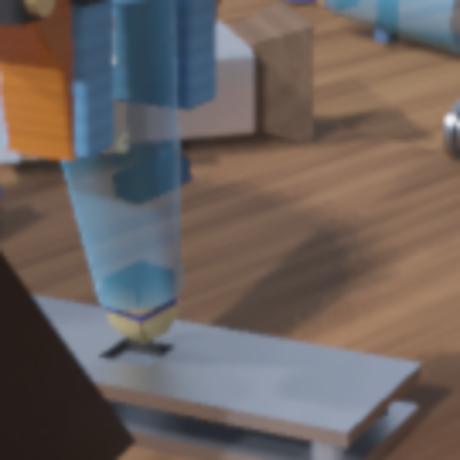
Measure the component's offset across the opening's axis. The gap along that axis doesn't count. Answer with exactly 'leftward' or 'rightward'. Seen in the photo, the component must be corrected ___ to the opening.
leftward
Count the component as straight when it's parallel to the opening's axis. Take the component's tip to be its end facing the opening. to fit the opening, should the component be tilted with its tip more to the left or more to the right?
left
